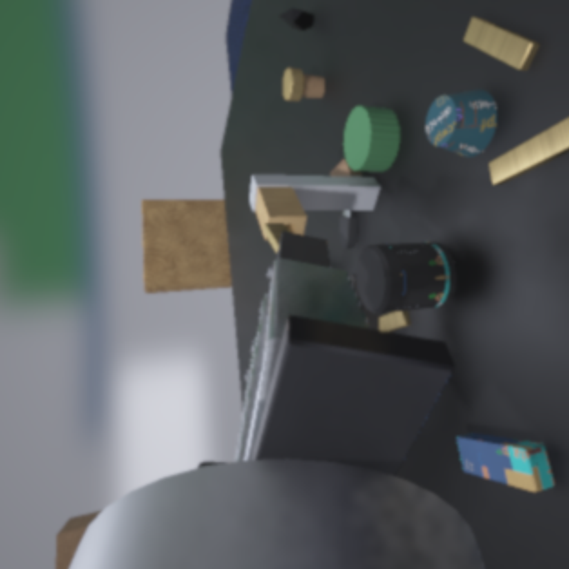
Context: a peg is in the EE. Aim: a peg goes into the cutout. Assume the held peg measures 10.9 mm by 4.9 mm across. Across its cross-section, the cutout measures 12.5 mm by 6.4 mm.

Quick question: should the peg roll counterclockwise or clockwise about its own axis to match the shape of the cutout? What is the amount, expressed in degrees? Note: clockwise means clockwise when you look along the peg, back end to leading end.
Hard to tell from this view: probably between 4.0° clockwise and 27.0° counterclockwise. A closer look or another angle would help.
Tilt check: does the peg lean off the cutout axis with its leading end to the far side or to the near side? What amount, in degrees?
Unclear from this view: somewhere between 23.0° to the near side and 7.0° to the far side. A closer look or another angle would help.
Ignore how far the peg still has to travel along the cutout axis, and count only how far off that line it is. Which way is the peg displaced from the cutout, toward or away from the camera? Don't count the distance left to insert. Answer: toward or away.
toward
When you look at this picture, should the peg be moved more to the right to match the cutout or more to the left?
right
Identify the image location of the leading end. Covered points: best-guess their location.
(273, 226)
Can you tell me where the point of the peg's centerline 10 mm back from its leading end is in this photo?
(279, 236)
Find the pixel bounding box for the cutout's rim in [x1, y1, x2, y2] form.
[275, 224, 296, 233]
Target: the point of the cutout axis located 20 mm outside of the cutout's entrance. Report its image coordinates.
(294, 249)
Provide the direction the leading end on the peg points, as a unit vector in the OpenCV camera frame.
[-0.40, -0.53, 0.75]
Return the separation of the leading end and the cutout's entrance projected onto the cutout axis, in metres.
0.0228
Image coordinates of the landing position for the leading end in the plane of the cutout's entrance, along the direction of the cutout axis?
(264, 202)
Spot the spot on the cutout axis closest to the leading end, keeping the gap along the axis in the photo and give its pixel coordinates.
(295, 252)
